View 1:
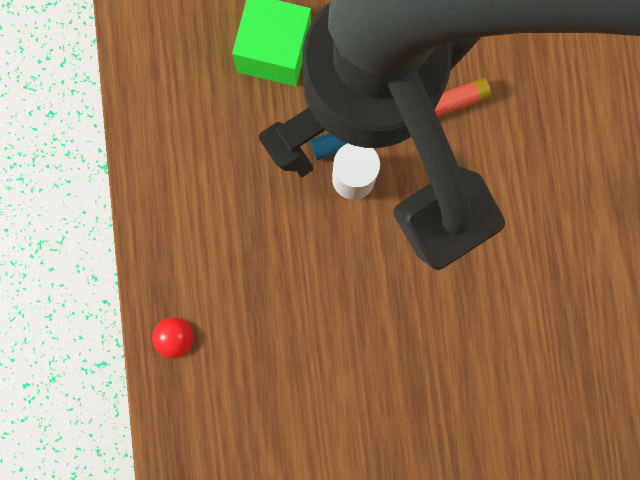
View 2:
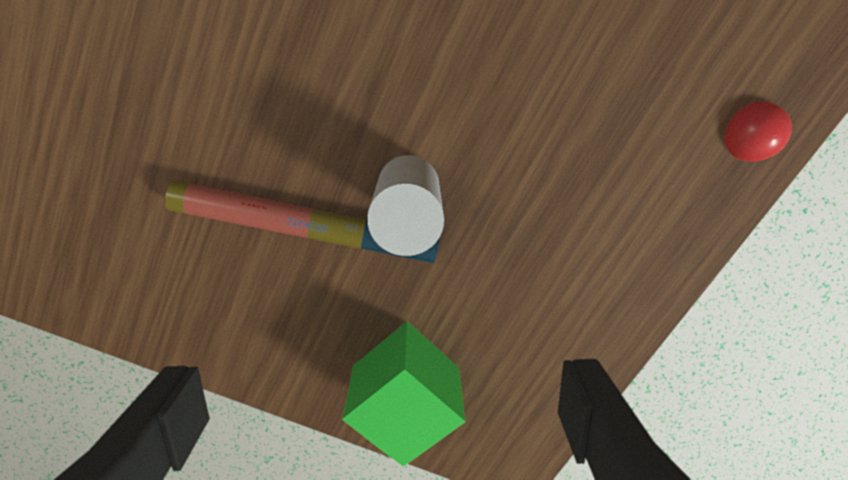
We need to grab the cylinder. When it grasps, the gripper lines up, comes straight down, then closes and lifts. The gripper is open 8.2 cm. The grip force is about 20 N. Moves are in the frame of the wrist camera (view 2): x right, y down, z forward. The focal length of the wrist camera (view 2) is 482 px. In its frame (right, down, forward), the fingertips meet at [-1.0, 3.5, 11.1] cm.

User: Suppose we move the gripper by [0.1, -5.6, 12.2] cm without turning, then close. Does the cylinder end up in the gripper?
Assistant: Yes.
